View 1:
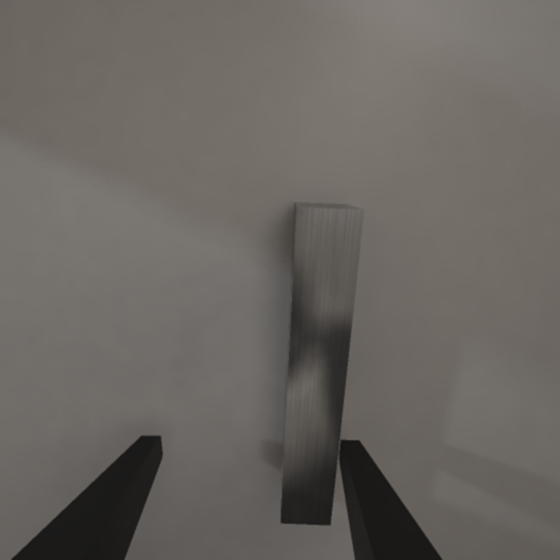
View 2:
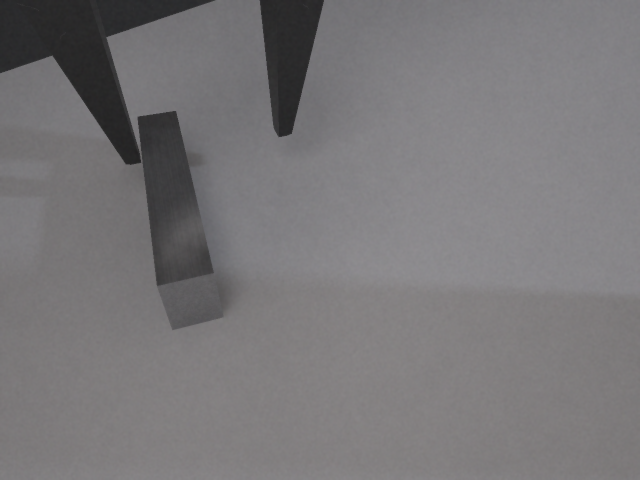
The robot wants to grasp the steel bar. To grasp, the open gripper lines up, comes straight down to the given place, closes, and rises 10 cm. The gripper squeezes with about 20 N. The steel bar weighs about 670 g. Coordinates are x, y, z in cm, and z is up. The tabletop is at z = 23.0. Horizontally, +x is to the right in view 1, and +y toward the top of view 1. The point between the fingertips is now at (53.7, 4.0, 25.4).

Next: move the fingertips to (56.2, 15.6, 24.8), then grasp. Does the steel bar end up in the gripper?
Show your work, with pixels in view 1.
Open fingertips: (210, 153) and (428, 156)
Their height above the table: 1.8 cm
Way in: clear.
Between the pads: nothing. They close 1.1 cm to the side of it.
Answer: No

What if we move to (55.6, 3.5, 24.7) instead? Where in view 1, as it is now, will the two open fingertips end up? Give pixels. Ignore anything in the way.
(211, 441) and (379, 445)

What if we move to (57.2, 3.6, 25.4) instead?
(244, 453) and (422, 457)

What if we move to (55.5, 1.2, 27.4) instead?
(197, 541) and (390, 546)

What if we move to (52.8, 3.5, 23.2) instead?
(160, 419) and (313, 422)

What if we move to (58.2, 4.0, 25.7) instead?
(269, 451) and (452, 456)

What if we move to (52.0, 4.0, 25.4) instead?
(122, 444) and (299, 448)
